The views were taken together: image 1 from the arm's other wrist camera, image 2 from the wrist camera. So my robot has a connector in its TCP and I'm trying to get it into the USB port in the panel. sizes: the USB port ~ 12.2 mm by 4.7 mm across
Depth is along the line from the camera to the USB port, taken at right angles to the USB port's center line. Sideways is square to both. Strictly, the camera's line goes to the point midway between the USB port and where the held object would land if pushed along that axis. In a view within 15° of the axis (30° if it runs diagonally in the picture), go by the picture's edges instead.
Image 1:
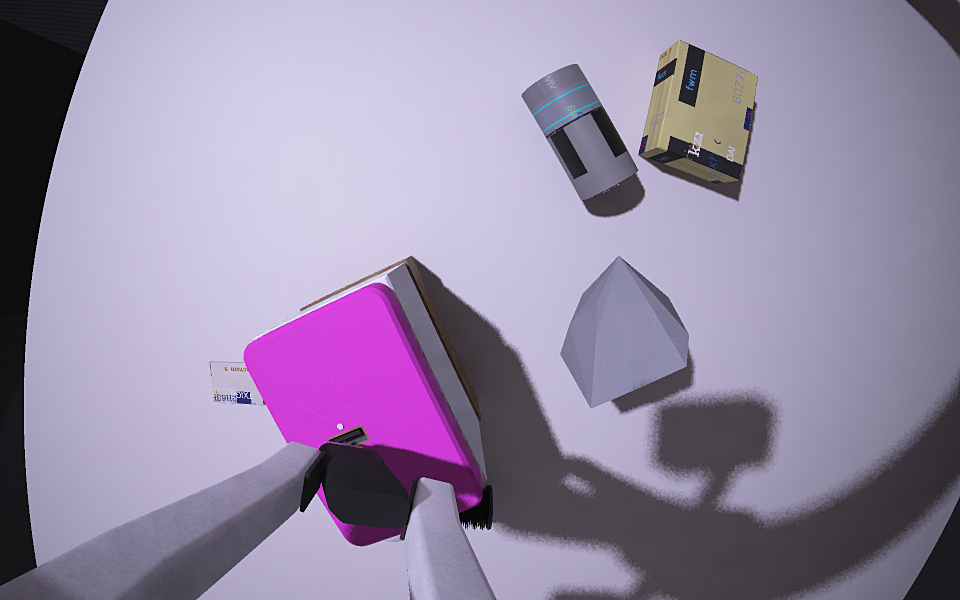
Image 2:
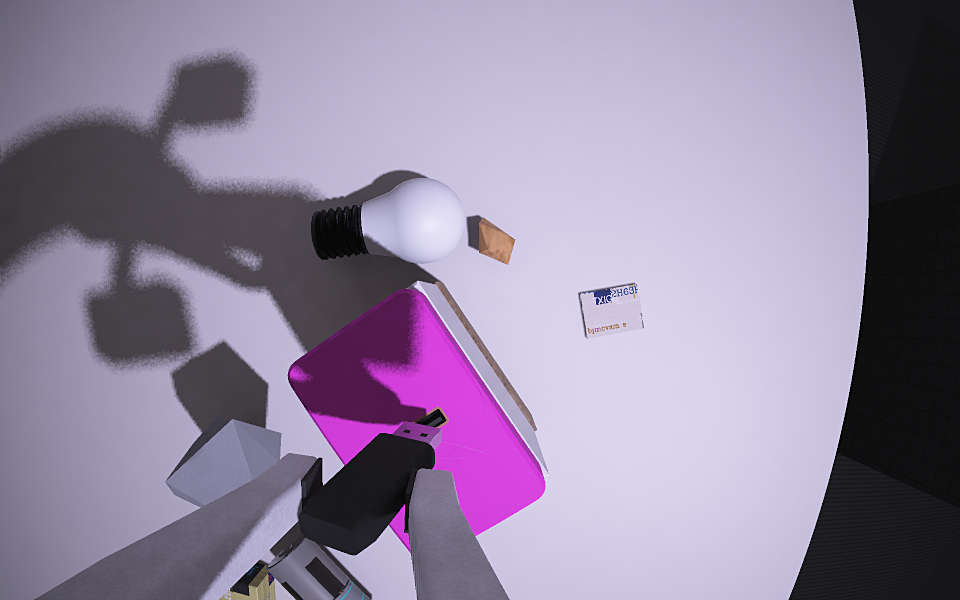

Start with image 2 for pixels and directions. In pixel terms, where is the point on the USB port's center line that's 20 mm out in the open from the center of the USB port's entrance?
(418, 442)
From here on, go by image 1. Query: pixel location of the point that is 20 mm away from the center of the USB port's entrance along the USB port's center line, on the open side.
(334, 467)
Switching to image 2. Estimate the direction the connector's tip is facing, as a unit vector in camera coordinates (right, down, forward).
[0.32, -0.22, 0.92]
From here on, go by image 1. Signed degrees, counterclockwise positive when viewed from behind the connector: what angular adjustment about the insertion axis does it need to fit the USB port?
+38
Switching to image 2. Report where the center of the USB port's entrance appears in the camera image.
(426, 424)
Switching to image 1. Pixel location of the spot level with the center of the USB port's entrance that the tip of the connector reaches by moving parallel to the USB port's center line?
(348, 440)
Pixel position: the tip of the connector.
(343, 450)
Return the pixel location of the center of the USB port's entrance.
(347, 439)
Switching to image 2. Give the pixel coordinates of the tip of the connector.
(423, 431)
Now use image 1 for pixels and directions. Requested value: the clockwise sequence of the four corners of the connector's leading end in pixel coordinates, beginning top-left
(325, 440), (363, 446), (360, 460), (322, 454)
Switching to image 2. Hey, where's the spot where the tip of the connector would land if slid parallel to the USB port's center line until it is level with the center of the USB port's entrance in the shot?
(426, 424)
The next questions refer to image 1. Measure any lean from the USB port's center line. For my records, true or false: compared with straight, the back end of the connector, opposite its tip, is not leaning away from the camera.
True
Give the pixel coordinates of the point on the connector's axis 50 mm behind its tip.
(371, 506)
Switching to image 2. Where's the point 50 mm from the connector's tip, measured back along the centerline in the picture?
(332, 529)
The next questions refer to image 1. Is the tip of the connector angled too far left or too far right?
Too far left
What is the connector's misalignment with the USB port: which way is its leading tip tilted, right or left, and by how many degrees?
Left, 12 degrees
